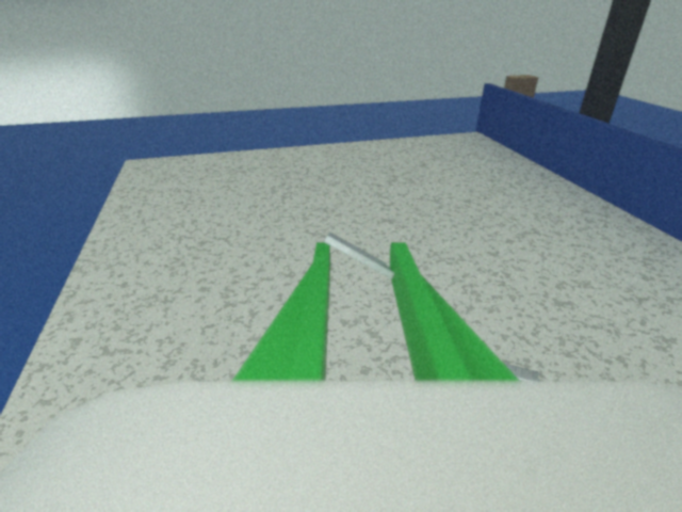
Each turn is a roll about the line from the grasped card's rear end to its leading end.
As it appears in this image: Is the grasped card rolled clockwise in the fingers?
Yes

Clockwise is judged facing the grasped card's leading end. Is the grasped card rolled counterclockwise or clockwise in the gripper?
Counterclockwise

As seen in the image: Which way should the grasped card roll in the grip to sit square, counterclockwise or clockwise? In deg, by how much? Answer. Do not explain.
Counterclockwise, 29°

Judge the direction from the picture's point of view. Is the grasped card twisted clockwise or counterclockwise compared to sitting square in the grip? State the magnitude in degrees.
Clockwise, 29°
